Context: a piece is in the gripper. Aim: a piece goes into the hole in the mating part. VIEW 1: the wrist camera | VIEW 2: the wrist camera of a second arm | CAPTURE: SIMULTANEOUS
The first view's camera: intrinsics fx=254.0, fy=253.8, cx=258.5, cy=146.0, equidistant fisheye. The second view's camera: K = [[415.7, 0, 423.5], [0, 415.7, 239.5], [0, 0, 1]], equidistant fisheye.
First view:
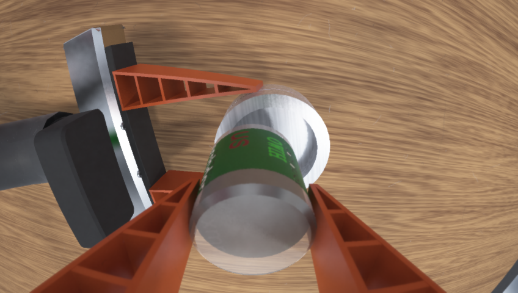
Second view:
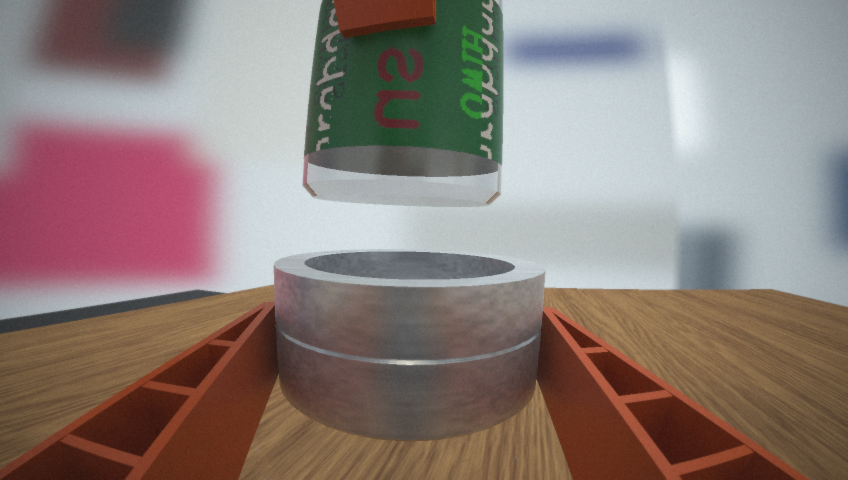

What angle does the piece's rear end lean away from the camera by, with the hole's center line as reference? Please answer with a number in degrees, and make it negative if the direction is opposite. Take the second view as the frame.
2
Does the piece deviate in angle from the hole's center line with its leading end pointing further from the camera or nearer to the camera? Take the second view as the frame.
Nearer
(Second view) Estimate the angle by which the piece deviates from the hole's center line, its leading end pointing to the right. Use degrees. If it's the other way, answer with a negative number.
-1
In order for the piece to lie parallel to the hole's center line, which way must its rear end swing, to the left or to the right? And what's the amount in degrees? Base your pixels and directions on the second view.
1° left
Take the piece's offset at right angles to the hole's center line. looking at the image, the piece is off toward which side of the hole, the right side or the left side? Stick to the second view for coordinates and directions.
the left side
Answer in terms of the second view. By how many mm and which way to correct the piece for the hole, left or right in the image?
2 mm right
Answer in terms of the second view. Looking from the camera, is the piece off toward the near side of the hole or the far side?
Near side
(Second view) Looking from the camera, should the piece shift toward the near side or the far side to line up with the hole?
Far side
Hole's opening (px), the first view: (272, 151)
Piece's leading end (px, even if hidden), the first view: (252, 162)
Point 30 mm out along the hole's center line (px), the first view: (274, 186)
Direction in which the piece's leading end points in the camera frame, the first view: [-0.02, -0.42, 0.91]
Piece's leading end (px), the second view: (401, 201)
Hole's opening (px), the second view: (409, 262)
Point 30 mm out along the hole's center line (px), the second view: (413, 117)
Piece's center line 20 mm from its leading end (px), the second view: (406, 97)
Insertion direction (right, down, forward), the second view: [-0.02, 1.00, 0.07]
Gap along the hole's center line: 1.2 cm
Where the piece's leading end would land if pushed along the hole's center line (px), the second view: (399, 267)
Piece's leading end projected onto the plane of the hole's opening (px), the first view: (253, 150)
